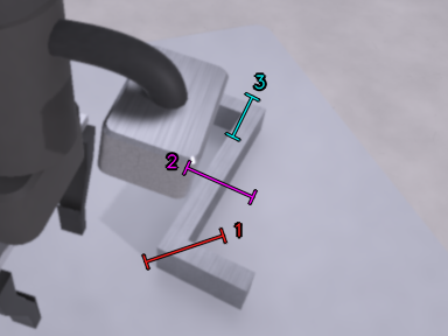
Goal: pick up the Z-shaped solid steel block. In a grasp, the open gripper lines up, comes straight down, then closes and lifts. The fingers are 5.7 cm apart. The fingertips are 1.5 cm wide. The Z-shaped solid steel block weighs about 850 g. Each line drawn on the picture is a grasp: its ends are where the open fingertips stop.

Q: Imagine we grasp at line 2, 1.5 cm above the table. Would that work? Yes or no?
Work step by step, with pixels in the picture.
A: Open fingertips: (186, 167) and (252, 197)
Way in: clear.
The fingers overlap it by 1.1 cm from their tips.
Width at the pads: 1.5 cm
Once gripped, the pads press on it head-on.
Weight: about 850 g
Center of mass: (216, 180), 0.2 cm horizontally from the middle of where it's gripped
The pads can hold that.
Answer: Yes
